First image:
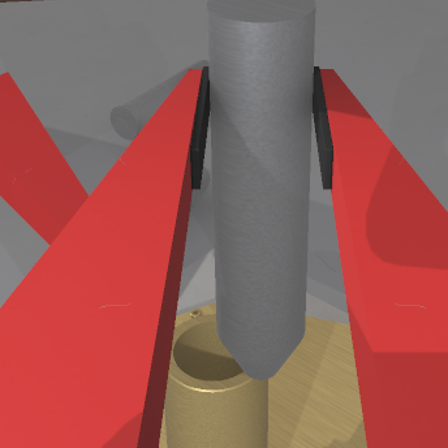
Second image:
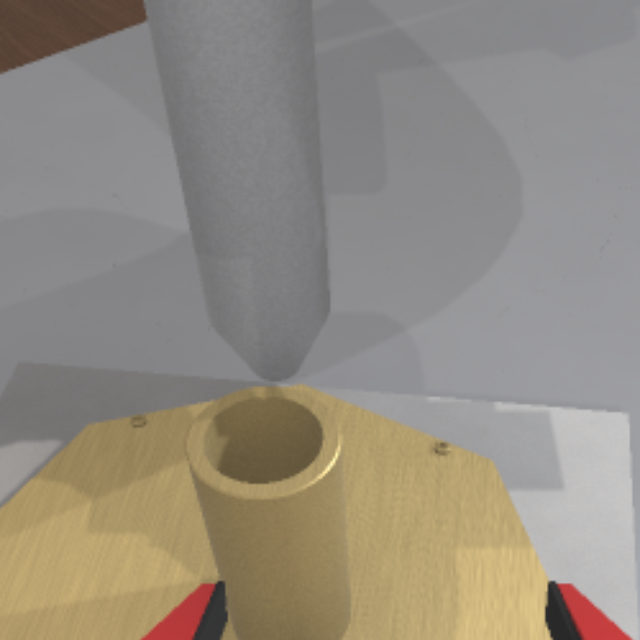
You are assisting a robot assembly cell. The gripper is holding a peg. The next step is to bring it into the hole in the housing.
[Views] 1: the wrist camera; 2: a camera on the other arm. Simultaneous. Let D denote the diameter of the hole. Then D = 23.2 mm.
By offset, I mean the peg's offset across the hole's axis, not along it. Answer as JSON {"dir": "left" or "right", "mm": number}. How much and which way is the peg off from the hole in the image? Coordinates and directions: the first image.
{"dir": "right", "mm": 12.6}

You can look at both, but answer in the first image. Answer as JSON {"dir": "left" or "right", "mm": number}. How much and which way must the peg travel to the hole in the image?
{"dir": "left", "mm": 12.6}

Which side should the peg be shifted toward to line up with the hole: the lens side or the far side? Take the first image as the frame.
the far side

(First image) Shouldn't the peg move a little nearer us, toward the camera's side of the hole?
No

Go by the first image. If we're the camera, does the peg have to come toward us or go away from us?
away from us
